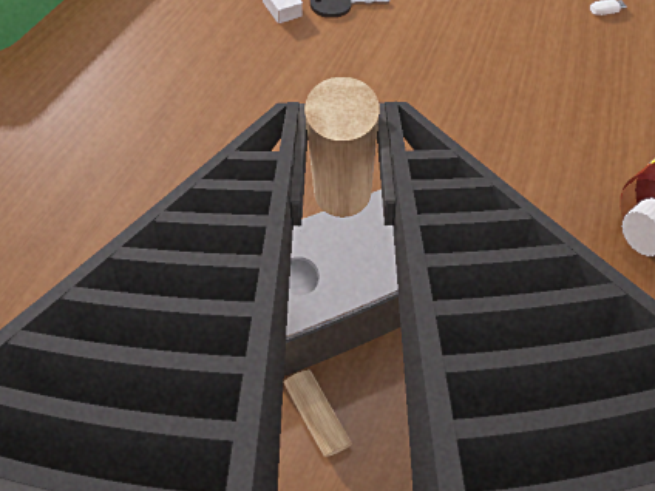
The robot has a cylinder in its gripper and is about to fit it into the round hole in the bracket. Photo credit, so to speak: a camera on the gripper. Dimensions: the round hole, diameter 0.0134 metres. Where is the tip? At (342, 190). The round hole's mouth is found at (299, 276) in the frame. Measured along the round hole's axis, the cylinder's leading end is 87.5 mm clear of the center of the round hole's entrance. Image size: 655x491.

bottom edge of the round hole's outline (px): (298, 295)
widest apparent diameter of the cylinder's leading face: 57 px
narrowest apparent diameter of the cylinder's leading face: 52 px
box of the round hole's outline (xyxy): [279, 256, 319, 295]
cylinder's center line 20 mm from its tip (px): (342, 147)
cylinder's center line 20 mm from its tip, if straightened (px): (362, 153)
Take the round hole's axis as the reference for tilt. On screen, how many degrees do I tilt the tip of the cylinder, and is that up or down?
2.8°, up
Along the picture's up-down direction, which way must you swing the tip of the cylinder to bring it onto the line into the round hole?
Upward
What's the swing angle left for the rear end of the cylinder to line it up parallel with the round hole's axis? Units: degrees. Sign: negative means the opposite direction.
-10.2
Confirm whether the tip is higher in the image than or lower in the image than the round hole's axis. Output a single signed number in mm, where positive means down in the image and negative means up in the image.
0.2
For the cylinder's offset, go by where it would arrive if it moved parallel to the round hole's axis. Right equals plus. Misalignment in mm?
-1.1 mm
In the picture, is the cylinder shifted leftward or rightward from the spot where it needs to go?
It's shifted leftward.
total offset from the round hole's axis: 1.1 mm
